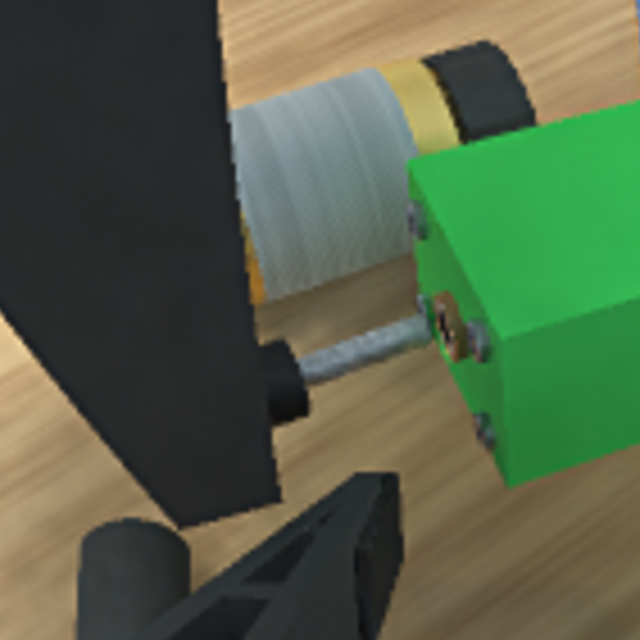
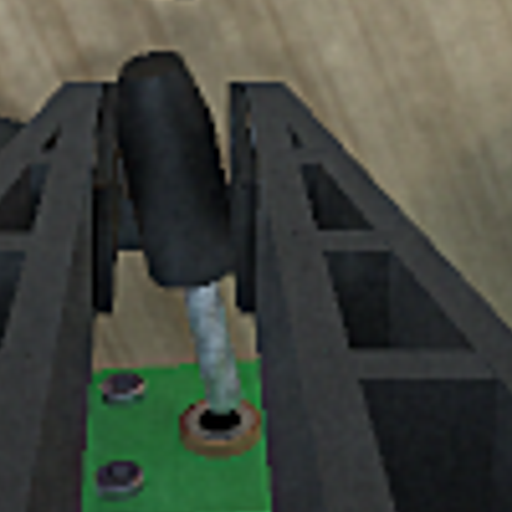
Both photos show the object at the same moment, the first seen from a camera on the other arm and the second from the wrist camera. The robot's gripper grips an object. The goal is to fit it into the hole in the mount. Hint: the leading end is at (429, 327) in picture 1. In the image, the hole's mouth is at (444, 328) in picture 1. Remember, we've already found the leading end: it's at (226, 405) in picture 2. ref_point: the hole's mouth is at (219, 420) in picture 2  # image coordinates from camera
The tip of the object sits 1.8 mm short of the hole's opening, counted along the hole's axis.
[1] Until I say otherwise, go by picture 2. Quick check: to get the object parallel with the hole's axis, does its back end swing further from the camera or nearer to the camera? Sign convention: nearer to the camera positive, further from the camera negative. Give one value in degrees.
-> -3
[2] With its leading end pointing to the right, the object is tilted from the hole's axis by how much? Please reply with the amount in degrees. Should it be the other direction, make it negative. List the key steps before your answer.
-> Leading end at (226, 405)
30 mm back along its center line: (172, 161)
If it were straight, that would be at (206, 150)
The difference has a component of 34.5 px to the left
At about 9.68 px/mm, that's 34.5 / 9.68 = 3.6 mm
Its back end leans asin(3.6 / 30) = 7° that way, so its leading end points to the right
So: 7
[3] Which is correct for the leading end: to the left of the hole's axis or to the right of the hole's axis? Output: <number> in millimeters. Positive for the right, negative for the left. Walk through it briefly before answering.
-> Leading end at (226, 405), hole at (219, 420)
Gap along the axis ≈ 1.8 mm
Pushed straight in, it lands at (227, 419)
Its miss has a component of 7.7 px to the right
Scale that way ≈ 9.17 px/mm
Offset = 7.7 / 9.17 = 0.8 mm
So: 0.8
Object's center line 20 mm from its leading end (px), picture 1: (280, 382)
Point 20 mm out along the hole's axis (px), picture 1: (291, 375)
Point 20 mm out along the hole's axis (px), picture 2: (206, 254)
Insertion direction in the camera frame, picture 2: [0.08, 0.96, 0.25]
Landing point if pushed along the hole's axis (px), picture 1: (442, 323)
